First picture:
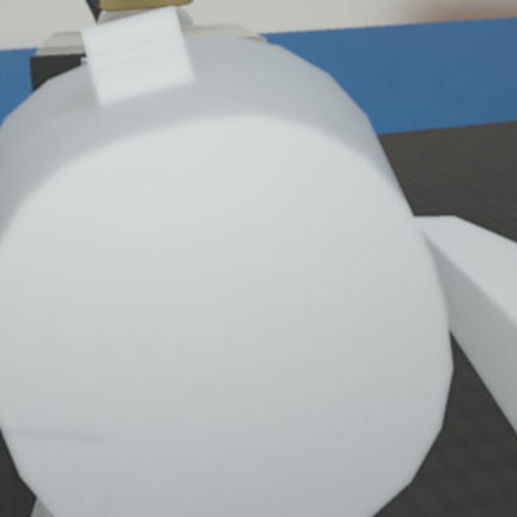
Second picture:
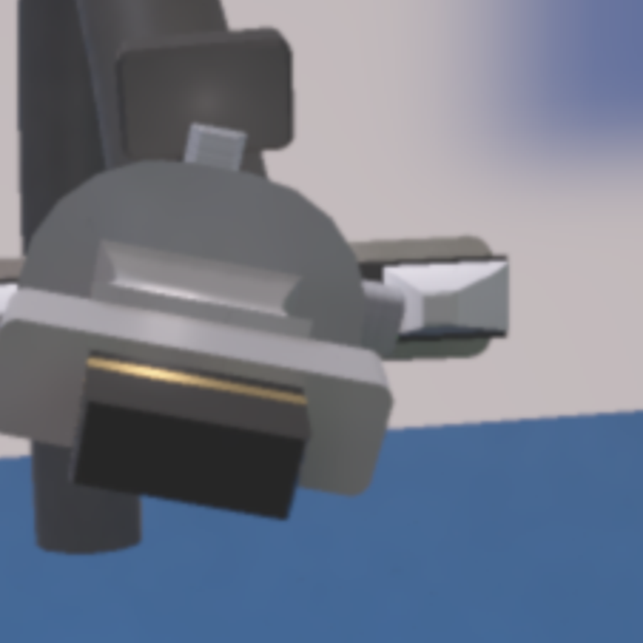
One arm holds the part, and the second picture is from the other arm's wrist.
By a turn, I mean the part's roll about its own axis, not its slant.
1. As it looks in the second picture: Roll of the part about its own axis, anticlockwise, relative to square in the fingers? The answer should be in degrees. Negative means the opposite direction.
-13
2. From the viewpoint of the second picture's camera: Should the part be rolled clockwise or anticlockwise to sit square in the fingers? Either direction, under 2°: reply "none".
Anticlockwise
